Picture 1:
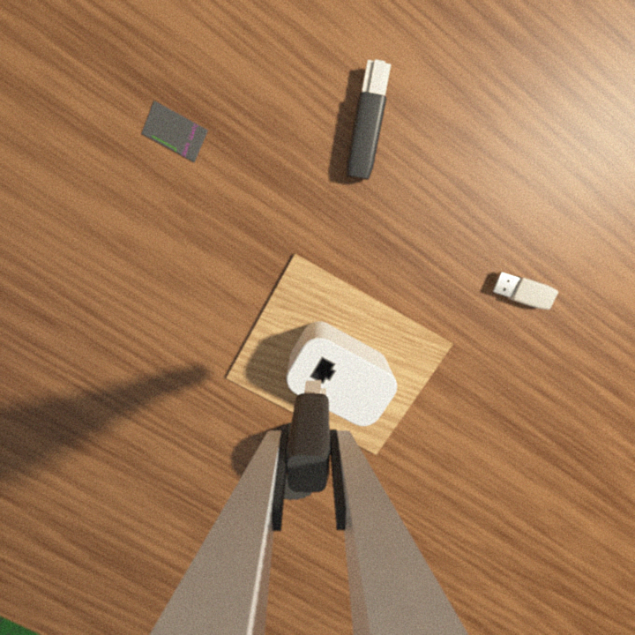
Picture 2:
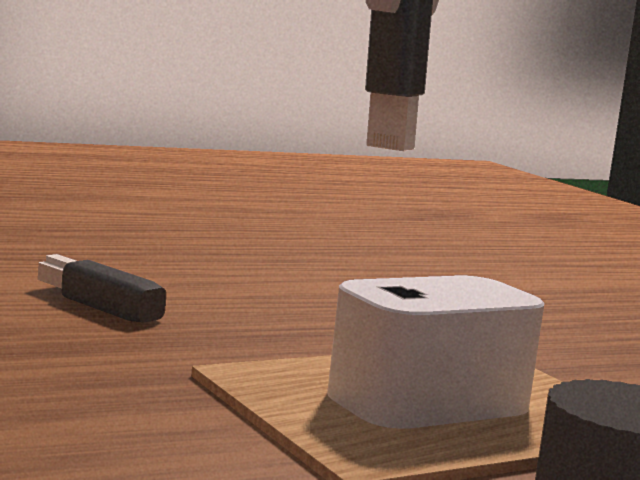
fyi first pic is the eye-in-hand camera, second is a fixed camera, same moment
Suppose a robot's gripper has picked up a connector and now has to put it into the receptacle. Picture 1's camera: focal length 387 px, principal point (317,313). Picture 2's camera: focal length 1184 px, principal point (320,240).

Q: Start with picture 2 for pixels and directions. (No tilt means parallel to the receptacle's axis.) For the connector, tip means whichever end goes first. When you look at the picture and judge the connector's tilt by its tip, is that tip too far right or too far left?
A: The tip is too far right.

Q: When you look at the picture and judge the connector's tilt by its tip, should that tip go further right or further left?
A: The tip should go further left.

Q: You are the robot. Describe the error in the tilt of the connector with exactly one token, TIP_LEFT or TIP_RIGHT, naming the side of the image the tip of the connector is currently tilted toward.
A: TIP_RIGHT

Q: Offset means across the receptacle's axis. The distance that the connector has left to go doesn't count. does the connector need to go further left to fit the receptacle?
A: no

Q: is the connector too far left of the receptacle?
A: yes

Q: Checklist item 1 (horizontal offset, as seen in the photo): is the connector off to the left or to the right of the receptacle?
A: Left

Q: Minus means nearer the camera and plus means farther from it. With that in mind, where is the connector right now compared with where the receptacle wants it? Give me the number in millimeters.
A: -1.3 mm

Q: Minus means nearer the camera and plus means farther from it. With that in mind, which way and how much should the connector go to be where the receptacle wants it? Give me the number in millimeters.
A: +1.3 mm
